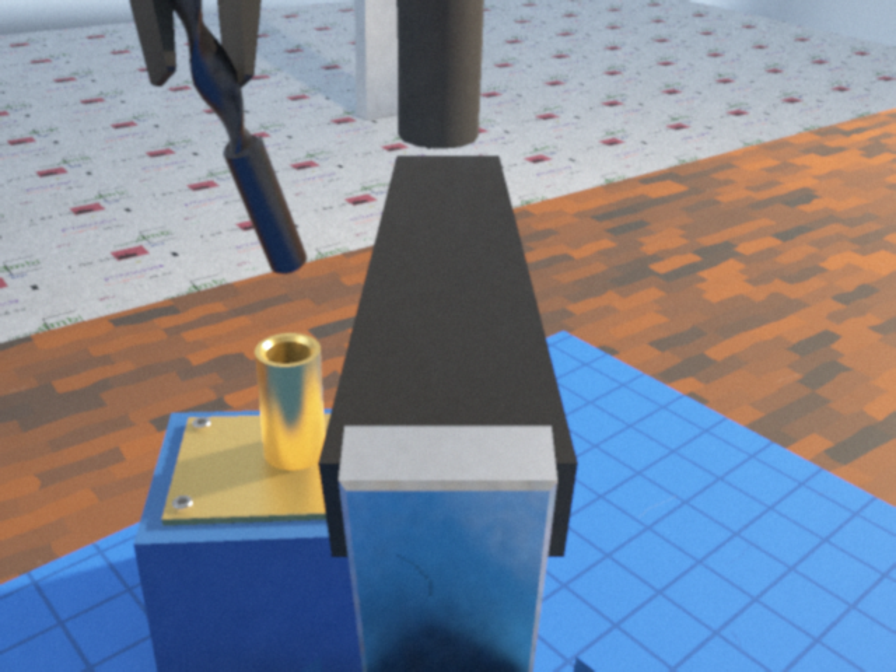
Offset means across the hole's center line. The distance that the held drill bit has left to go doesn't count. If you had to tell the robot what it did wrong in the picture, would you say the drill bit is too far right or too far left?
I'd say it's too far right.
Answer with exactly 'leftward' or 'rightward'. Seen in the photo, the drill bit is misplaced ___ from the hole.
rightward
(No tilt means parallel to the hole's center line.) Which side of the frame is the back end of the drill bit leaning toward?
Left
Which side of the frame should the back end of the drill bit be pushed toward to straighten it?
Right
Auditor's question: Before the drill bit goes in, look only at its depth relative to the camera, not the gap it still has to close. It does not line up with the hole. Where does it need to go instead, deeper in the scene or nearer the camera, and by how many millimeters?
Deeper in the scene, 7.7 mm
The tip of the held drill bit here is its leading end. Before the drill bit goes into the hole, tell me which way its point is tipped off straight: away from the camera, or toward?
Away
